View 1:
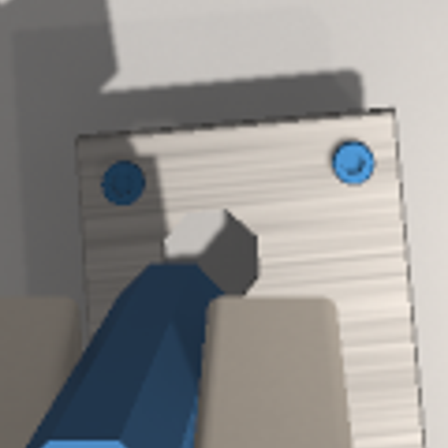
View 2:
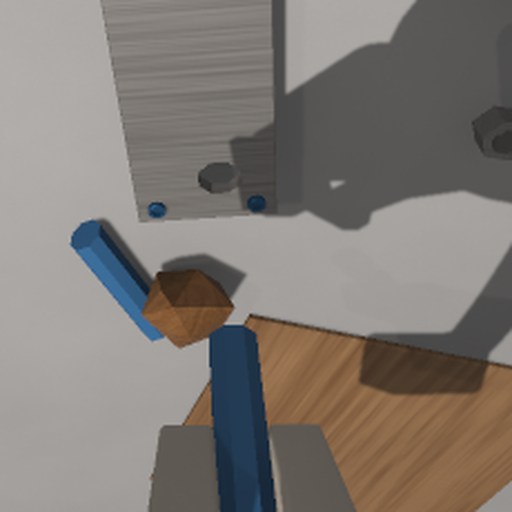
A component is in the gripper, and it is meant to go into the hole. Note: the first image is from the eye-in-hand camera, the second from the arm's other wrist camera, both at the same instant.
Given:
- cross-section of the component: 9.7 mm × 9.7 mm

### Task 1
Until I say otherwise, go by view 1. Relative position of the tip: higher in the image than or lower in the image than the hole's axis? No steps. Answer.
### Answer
higher
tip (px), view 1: (172, 318)
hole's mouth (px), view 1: (210, 260)
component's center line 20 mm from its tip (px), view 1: (145, 381)
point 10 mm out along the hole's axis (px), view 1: (203, 279)
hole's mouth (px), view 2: (219, 178)
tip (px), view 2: (232, 339)
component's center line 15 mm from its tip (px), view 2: (238, 419)
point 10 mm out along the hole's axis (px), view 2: (222, 208)
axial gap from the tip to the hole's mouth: 40.8 mm
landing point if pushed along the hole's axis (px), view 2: (220, 186)
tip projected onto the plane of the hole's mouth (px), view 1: (208, 233)
